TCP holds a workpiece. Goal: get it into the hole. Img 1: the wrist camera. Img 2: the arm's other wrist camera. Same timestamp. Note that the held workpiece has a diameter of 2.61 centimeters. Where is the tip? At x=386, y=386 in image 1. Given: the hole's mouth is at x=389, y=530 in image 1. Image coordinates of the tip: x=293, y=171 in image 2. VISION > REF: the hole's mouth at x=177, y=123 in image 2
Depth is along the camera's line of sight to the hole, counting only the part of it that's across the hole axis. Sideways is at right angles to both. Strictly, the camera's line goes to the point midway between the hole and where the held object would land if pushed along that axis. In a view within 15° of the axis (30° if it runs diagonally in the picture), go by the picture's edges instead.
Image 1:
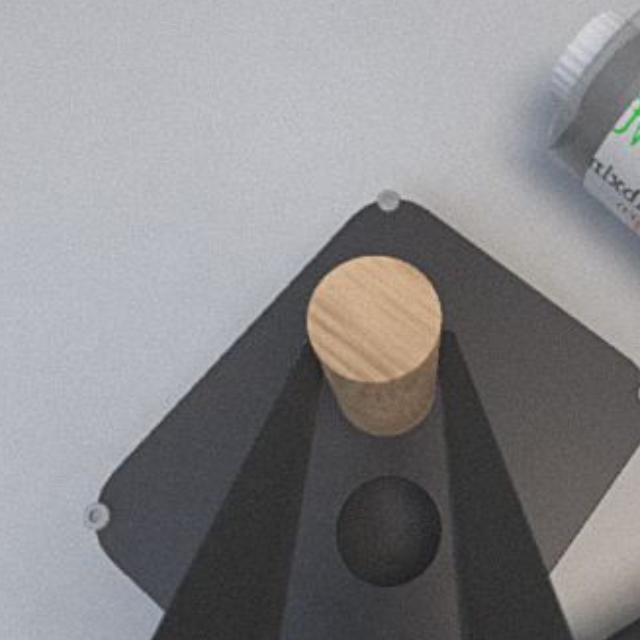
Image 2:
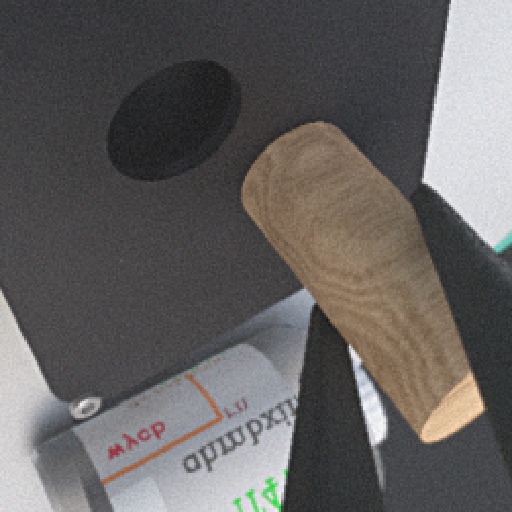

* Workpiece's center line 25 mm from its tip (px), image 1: x=381, y=361
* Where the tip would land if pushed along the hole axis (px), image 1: x=386, y=387

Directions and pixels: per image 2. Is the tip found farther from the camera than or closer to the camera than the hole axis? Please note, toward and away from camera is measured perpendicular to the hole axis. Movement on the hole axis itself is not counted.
Farther
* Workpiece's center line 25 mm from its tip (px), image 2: x=365, y=254
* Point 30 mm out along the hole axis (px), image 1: x=382, y=525

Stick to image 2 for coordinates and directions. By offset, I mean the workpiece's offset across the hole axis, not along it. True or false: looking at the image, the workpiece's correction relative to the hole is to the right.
False

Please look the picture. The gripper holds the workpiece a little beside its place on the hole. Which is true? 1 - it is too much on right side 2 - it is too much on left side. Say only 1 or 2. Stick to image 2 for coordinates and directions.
1
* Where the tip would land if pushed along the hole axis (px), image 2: x=292, y=169
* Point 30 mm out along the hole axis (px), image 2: x=266, y=239
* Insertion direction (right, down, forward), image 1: [-0.03, 0.34, 0.94]

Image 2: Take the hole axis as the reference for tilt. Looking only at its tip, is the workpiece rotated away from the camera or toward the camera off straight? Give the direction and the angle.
Toward the camera, 2°

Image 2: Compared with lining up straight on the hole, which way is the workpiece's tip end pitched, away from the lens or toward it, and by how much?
Toward the lens, 2°
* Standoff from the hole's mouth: 1 mm
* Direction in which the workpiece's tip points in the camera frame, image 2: [-0.54, -0.59, 0.60]

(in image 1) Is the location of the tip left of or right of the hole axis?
Left

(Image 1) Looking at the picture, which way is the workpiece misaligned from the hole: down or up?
Up

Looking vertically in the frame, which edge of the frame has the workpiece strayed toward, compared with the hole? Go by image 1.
The top edge
